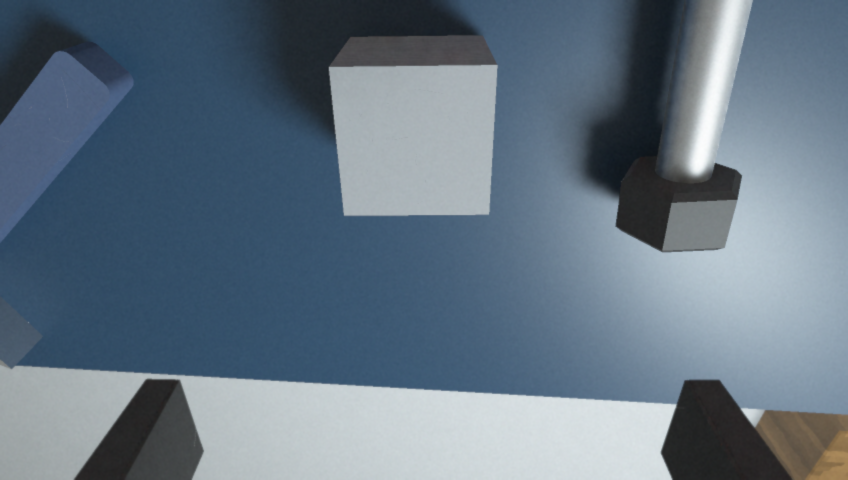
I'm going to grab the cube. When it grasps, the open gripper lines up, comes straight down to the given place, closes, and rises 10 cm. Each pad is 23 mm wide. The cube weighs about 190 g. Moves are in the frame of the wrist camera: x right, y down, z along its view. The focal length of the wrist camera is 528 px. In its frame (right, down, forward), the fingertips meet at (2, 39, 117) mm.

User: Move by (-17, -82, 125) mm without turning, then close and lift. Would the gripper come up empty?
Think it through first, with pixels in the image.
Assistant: Open fingertips: (275, 147) and (506, 146)
Their height above the table: 22 mm
Way in: clear.
The fingers overlap it by 38 mm from their tips.
Width at the pads: 60 mm
Once gripped, the pads press on it head-on.
Weight: about 190 g
Center of mass: (416, 121), 14 mm horizontally from the middle of where it's gripped
The pads can hold that.
Answer: No.

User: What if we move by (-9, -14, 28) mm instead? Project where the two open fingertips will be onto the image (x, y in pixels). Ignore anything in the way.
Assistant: (205, 330) and (591, 330)

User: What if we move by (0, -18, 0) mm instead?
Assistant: (193, 336) and (671, 336)

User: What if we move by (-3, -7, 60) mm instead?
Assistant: (261, 336) and (578, 336)
